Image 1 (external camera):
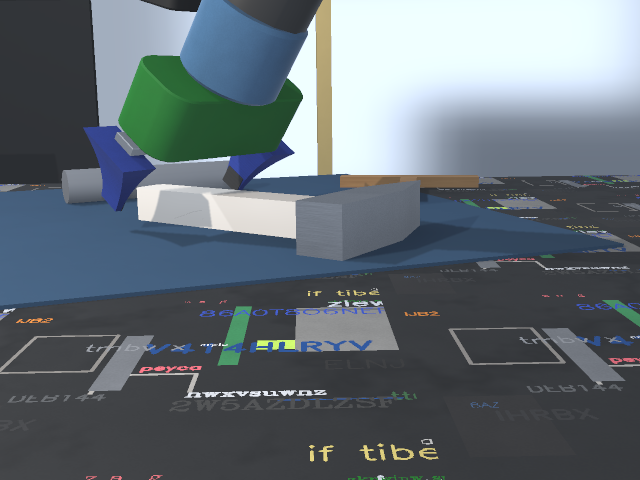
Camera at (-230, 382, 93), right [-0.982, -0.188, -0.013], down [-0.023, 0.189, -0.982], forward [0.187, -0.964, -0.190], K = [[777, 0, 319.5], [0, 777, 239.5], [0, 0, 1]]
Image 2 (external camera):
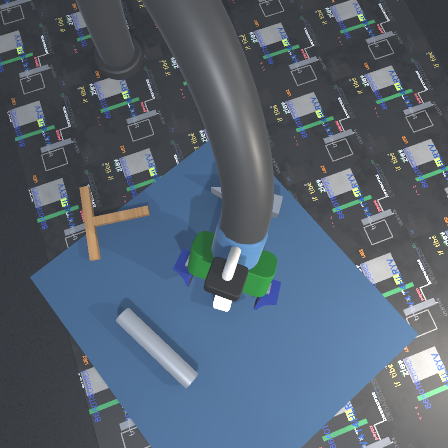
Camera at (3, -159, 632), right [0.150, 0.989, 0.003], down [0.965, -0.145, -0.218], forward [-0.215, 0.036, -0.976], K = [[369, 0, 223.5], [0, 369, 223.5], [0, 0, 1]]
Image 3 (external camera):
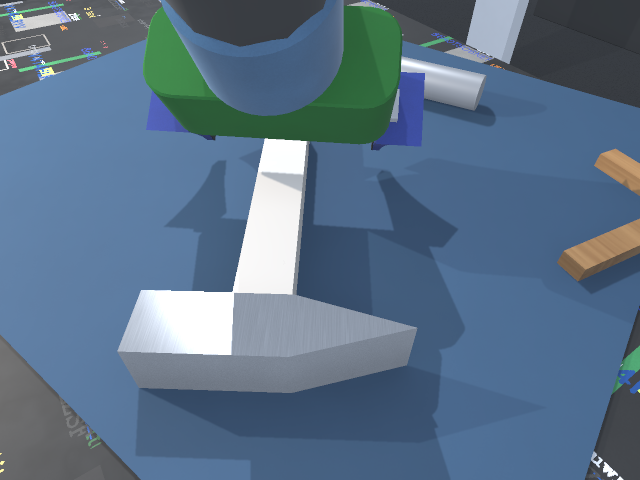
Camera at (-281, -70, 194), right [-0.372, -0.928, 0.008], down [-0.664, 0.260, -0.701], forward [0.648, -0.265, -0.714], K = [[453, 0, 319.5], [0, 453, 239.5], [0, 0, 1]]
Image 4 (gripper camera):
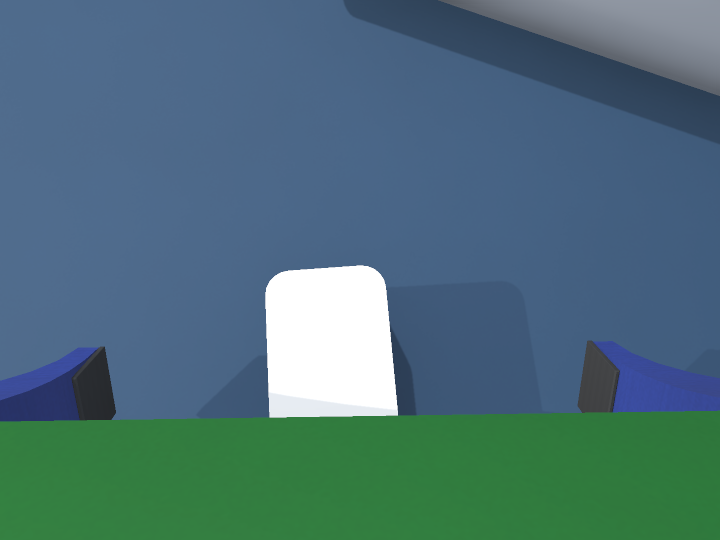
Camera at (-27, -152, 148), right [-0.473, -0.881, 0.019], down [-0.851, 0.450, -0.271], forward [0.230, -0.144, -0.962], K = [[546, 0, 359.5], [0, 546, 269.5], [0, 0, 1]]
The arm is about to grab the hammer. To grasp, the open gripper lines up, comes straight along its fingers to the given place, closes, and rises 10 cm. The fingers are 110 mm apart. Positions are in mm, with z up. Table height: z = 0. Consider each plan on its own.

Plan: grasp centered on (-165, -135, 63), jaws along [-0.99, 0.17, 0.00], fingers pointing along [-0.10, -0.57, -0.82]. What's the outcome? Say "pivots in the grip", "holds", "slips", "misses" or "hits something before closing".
misses

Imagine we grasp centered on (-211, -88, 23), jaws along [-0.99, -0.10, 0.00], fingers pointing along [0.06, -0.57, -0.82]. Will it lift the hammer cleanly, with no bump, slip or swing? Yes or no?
No
